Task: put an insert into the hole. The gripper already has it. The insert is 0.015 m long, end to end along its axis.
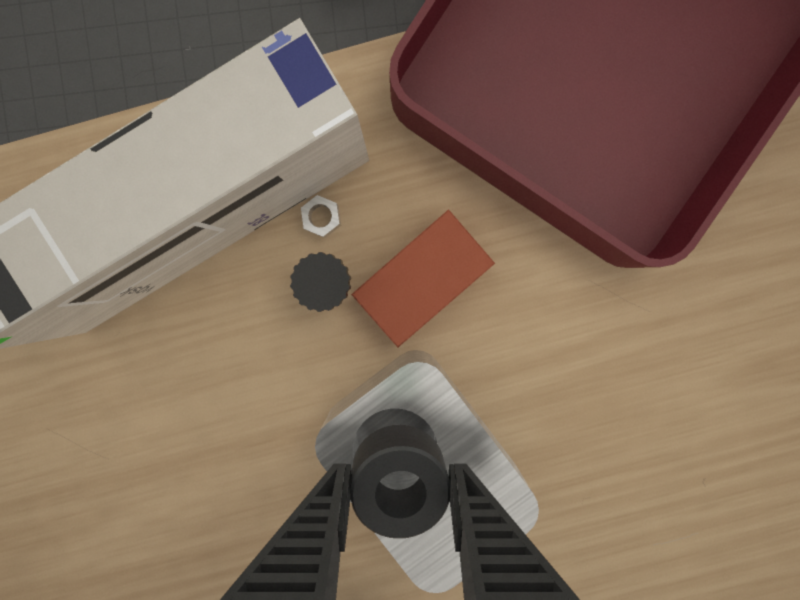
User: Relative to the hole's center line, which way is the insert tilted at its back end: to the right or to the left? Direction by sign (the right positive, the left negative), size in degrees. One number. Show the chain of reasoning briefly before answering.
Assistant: Leading end at (398, 468)
10 mm back along its center line: (400, 485)
If it were straight, that would be at (398, 481)
The difference has a component of 1.7 px to the right
At about 3.56 px/mm, that's 1.7 / 3.56 = 0.5 mm
Its back end leans asin(0.5 / 10) = 3° that way, so its leading end points to the left
Answer: +3
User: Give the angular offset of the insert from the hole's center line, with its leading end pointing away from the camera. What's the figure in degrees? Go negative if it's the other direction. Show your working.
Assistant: Leading end at (398, 468)
10 mm back along its center line: (400, 485)
If it were straight, that would be at (398, 481)
The difference has a component of 4.5 px further from the camera
At about 3.49 px/mm, that's 4.5 / 3.49 = 1.3 mm
Its back end leans asin(1.3 / 10) = 7° that way, so its leading end points nearer to the camera
Answer: -7
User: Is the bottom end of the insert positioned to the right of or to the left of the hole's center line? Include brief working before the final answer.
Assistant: Leading end at (398, 468), hole at (395, 450)
Gap along the axis ≈ 13.3 mm
Pushed straight in, it lands at (398, 452)
Its miss has a component of 3.5 px to the right
Scale that way ≈ 3.07 px/mm
Offset = 3.5 / 3.07 = 1.1 mm
Answer: right
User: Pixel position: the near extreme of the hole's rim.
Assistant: (395, 408)
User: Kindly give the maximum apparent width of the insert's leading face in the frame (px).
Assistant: 92 px
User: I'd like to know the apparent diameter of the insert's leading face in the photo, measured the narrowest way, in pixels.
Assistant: 84 px
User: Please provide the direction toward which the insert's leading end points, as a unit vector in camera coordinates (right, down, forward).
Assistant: [-0.05, -0.18, 0.98]
